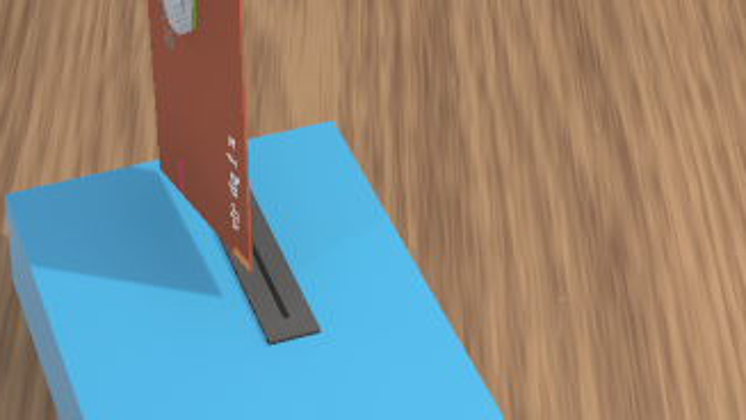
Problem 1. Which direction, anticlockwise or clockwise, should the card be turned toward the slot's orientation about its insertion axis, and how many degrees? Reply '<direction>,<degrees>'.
clockwise,9
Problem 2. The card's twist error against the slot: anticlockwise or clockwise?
The twist error is anticlockwise.
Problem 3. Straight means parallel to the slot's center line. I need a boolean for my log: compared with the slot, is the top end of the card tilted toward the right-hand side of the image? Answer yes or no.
no
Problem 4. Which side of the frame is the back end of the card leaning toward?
Left
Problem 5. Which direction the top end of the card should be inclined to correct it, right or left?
It should be inclined to the right.
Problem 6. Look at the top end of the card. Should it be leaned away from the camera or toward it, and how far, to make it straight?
Toward the camera, 9 degrees
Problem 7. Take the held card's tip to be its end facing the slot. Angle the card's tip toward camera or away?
away
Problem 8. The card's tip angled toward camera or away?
toward
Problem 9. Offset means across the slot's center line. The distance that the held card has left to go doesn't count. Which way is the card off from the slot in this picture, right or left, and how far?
Left, 13.3 mm
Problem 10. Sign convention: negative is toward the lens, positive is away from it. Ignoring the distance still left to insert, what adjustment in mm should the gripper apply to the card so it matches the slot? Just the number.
-5.6
